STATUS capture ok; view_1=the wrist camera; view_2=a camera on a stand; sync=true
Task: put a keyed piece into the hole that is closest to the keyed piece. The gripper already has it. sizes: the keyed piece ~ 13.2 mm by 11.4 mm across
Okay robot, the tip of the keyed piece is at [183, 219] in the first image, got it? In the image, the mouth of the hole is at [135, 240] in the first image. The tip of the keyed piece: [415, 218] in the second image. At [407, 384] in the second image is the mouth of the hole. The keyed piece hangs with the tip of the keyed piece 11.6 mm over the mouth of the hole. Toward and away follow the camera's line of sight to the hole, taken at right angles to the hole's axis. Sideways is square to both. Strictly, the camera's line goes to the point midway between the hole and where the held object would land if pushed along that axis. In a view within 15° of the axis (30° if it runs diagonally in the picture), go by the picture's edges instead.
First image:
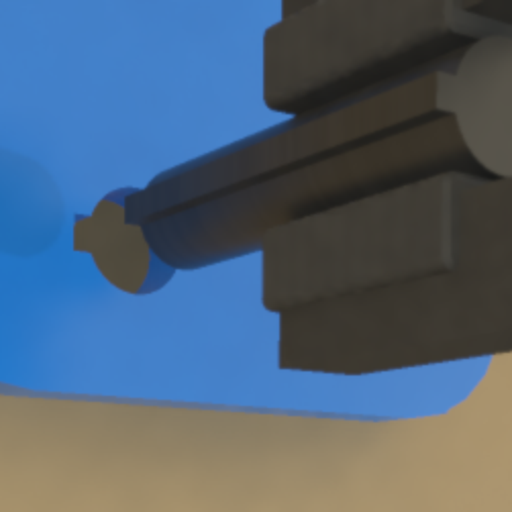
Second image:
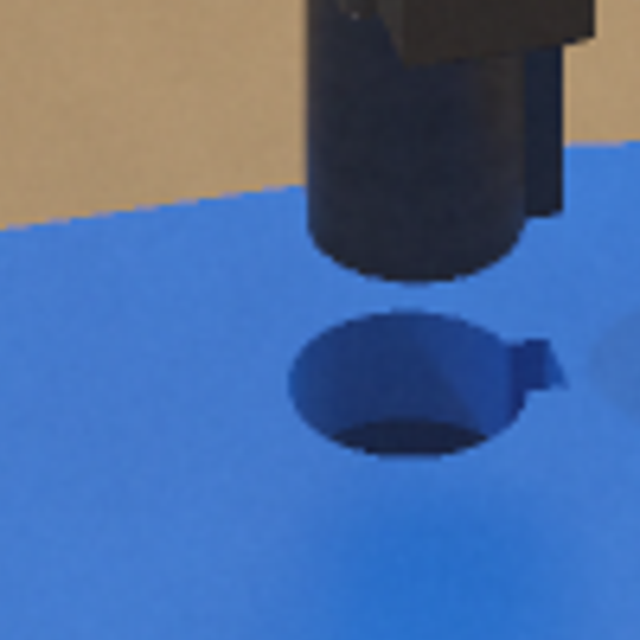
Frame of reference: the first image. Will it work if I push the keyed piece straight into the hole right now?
Yes. It's lined up and straight, so push it straight in.
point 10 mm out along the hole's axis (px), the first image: [178, 225]
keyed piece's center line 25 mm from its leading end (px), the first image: [314, 173]
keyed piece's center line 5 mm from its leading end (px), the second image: [414, 144]
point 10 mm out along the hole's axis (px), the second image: [406, 239]
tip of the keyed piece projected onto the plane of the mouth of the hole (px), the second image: [416, 387]
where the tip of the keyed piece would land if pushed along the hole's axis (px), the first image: [132, 237]
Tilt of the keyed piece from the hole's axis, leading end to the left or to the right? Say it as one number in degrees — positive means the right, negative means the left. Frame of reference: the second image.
-0.2
